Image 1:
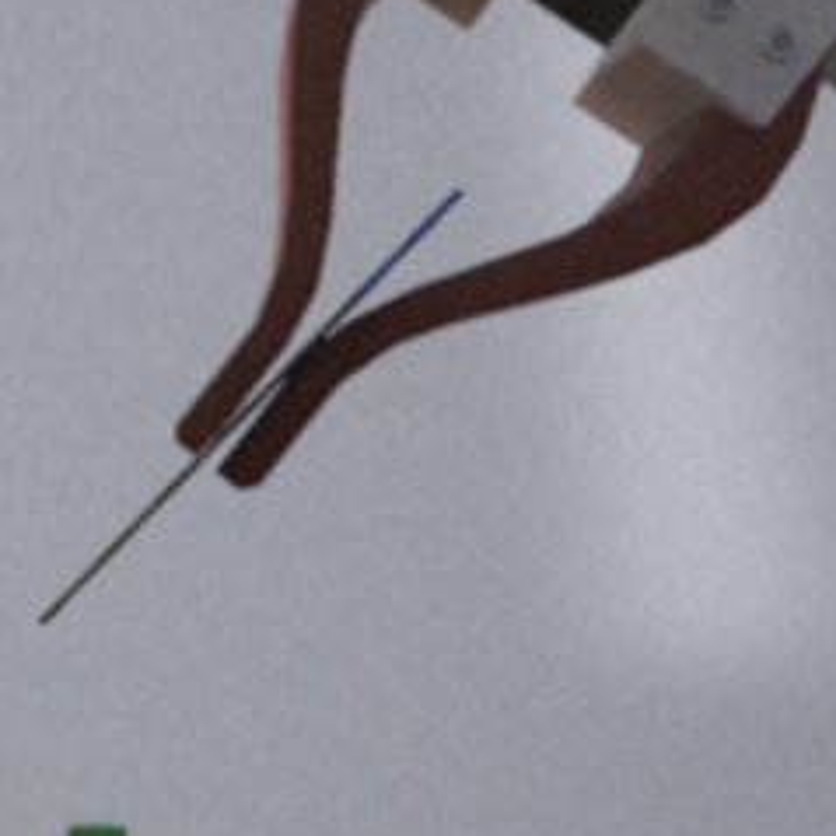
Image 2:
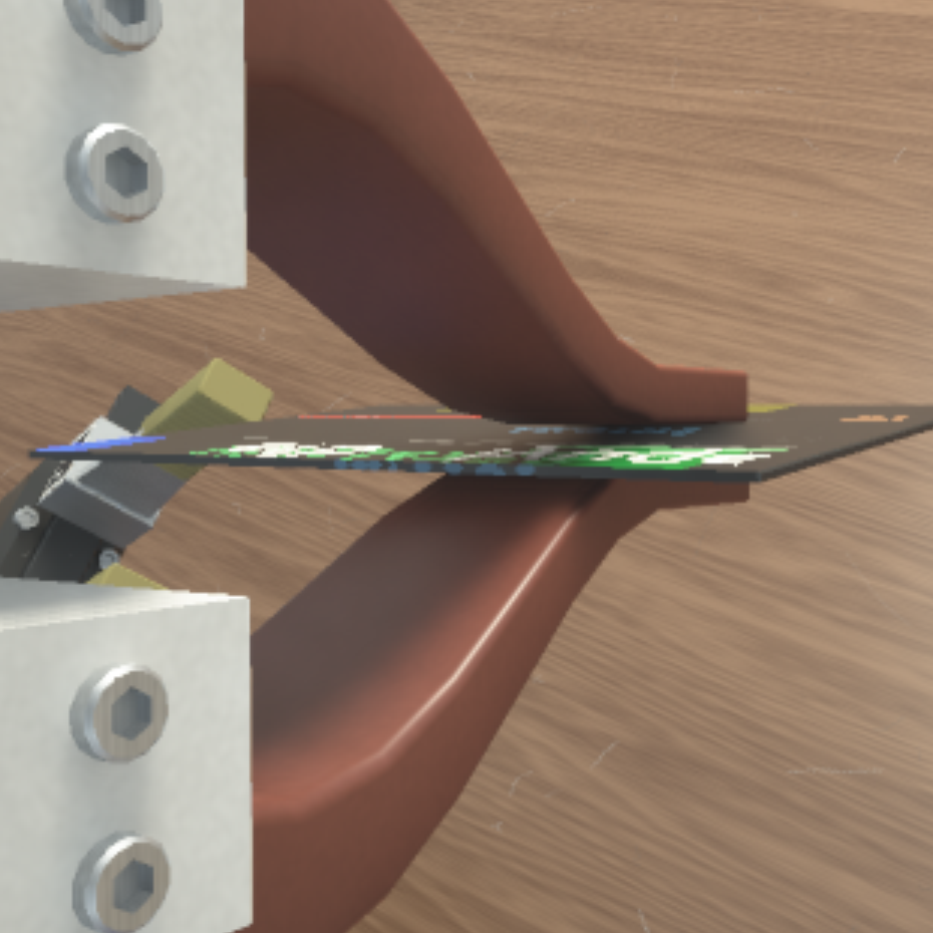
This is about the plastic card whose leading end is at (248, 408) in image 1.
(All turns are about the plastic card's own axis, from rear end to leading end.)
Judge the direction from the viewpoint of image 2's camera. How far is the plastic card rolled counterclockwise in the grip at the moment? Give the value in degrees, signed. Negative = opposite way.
6
